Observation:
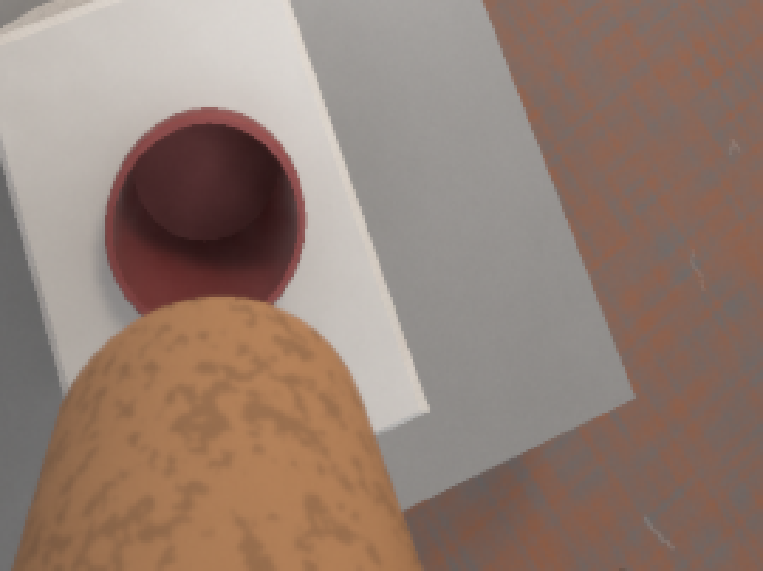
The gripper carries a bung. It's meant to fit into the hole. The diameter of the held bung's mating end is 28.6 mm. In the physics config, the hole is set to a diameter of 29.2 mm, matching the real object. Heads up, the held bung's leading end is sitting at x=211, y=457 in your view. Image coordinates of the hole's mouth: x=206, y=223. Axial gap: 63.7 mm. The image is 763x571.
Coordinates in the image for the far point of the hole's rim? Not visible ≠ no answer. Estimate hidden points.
x=205, y=328
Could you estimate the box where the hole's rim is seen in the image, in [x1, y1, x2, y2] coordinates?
[113, 123, 297, 328]
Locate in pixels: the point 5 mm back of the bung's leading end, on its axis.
x=212, y=517
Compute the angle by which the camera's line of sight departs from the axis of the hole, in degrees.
19°
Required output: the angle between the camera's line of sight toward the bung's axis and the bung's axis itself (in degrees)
42°
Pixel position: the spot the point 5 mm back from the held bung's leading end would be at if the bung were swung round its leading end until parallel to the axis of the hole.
x=211, y=502
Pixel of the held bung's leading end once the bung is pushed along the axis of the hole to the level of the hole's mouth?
x=209, y=187
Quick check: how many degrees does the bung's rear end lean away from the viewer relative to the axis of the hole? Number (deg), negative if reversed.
12
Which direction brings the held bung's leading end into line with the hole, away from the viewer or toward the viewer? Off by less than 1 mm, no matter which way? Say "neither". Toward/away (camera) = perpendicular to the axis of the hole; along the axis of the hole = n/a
Away
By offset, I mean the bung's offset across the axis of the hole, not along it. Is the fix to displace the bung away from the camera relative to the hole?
Yes
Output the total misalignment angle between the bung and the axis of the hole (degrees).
12°
